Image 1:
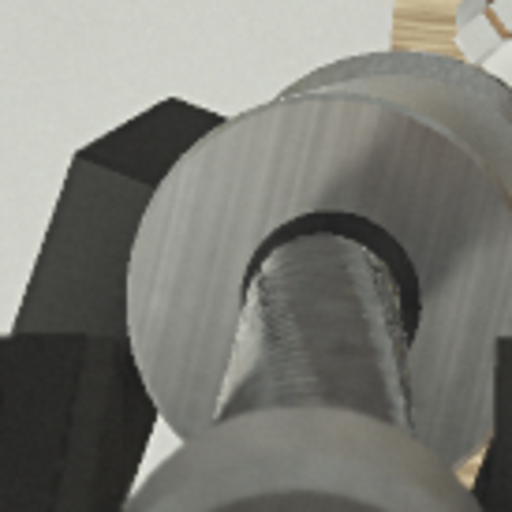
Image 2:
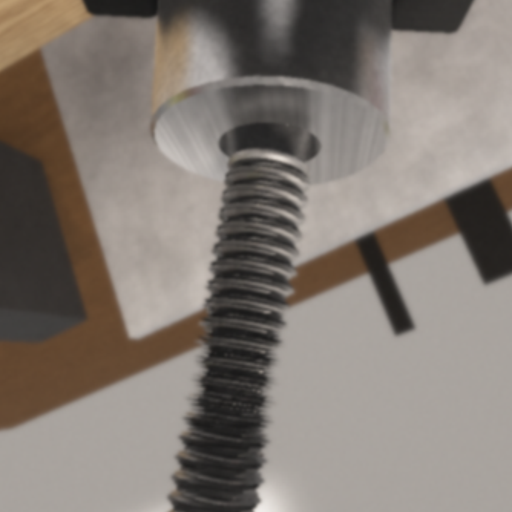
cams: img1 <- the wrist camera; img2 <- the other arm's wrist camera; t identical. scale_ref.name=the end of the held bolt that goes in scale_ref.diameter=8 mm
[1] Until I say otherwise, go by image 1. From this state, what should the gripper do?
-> Swing the held bolt's back end 6 degrees left and 3 degrees up in the image, pivoting on its tip. Then push it straight in.

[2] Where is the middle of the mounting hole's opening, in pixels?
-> (330, 301)

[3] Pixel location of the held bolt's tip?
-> (322, 308)

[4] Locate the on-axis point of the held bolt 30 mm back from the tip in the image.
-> (313, 453)

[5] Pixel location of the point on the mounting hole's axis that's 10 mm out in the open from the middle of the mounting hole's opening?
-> (305, 327)

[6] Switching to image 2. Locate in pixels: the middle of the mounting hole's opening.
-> (269, 147)

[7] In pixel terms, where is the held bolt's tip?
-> (270, 166)

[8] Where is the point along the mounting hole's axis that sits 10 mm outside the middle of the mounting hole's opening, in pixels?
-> (265, 253)

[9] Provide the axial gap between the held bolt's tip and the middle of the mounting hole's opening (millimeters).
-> 2 mm

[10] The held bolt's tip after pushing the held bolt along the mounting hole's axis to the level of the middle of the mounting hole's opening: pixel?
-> (270, 146)

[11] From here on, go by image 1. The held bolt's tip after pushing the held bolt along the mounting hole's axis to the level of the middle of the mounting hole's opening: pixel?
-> (327, 303)

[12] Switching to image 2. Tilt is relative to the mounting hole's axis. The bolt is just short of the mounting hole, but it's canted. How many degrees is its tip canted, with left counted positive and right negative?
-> -7°

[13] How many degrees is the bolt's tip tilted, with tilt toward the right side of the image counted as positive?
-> 7°
